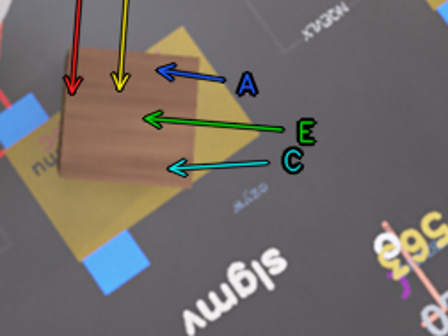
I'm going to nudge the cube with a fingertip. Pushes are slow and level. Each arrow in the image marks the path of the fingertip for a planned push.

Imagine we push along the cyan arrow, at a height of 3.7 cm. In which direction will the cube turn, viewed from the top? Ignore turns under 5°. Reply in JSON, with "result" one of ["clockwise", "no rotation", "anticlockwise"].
{"result": "clockwise"}
